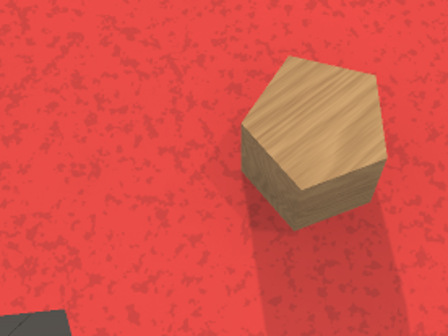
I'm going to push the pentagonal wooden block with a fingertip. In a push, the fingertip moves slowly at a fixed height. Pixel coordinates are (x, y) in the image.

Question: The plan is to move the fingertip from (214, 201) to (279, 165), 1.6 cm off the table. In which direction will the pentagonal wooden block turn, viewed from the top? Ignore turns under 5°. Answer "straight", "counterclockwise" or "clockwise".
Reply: straight

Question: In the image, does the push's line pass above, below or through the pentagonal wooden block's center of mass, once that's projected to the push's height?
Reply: Through it
